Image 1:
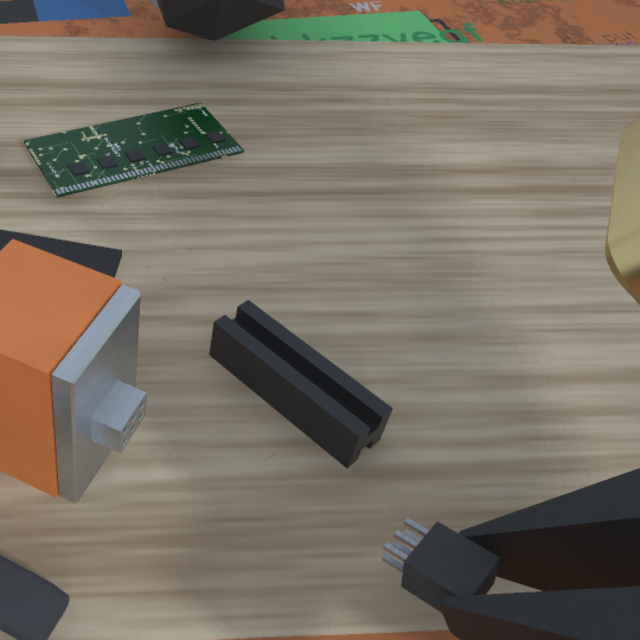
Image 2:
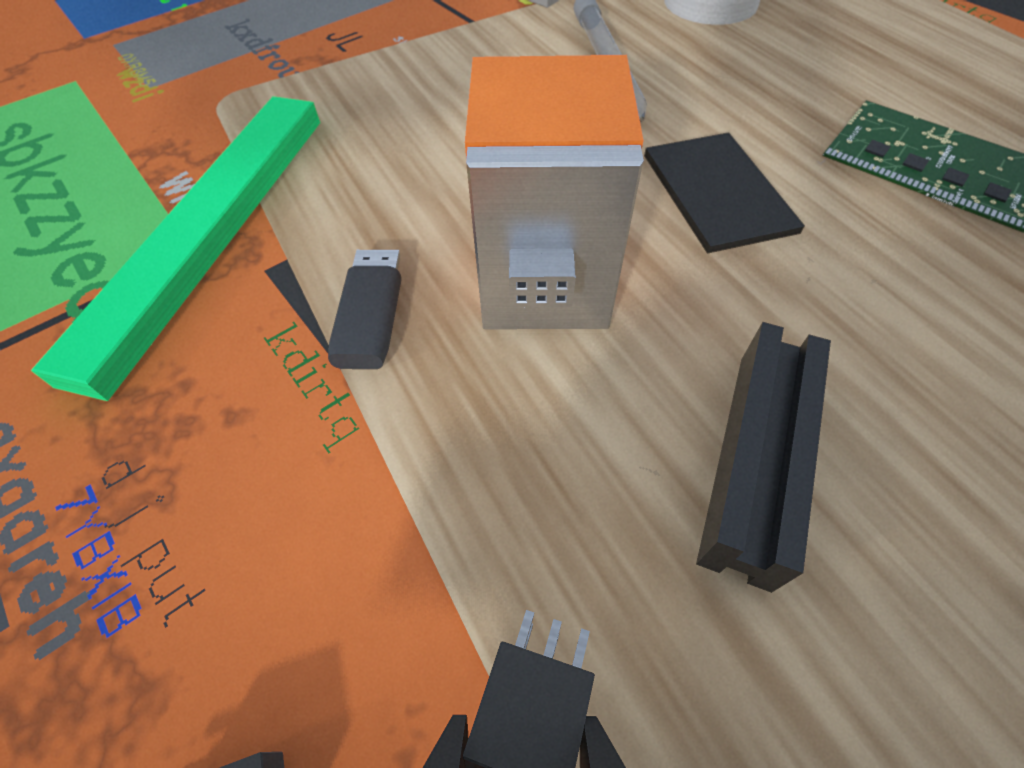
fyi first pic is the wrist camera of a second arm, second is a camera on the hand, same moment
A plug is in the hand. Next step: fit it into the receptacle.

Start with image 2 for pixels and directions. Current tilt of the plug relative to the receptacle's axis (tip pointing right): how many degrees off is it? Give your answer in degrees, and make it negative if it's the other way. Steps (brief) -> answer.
Tip at (556, 627)
20 mm back along its center line: (523, 750)
If it were straight, that would be at (560, 760)
The difference has a component of 36.4 px left
At about 6.25 px/mm, that's 36.4 / 6.25 = 5.8 mm
Its tail end leans asin(5.8 / 20) = 17° that way, so its tip points right
Answer: 17
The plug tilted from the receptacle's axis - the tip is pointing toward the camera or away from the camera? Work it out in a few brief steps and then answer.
If it were straight, the plug would be seen about 81° from end-on
It's seen about 69° from end-on
Its tail end leans 81 - 69 = 12° toward the camera, so its tip points away from the camera
Answer: Away
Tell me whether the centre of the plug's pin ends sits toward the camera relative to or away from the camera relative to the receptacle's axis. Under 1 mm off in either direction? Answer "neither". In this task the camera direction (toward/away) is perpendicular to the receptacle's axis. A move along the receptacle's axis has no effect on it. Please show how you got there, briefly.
Image 2: tip at (556, 627), receptacle at (541, 292)
Image 1: tip at (394, 538), receptacle at (133, 422)
Let g be the gap along the axis, d the offset away from image 2's camera, and s the offset to the right in image 2
s ≈ 1.1 mm
In image 2 it looks 60.2 mm out along the axis: 0.74 g + 0.67 d = 60.2
In image 1 it looks 76.9 mm out along the axis: 0.97 g + 0.22 d + 0.13 s = 76.9
Solving: g = 78.4 mm, d = 3.3 mm
Answer: Away
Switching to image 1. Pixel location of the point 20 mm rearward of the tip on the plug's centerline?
(463, 581)
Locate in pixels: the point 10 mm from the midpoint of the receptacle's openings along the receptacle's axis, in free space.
(164, 436)
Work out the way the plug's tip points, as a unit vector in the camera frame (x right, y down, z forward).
[-0.71, -0.38, 0.59]
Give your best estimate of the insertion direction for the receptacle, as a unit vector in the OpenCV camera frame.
[-0.89, -0.35, 0.28]
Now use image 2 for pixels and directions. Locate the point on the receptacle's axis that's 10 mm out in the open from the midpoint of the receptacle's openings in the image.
(542, 323)
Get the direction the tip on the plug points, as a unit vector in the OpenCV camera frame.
[0.31, -0.68, 0.67]
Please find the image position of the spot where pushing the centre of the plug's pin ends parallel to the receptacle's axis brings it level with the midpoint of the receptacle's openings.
(546, 299)
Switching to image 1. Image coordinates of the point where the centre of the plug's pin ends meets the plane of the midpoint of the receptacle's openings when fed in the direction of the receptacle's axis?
(135, 425)
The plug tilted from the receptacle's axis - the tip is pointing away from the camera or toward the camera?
Away
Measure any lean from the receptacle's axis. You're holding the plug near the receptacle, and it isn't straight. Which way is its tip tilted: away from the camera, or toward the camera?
away
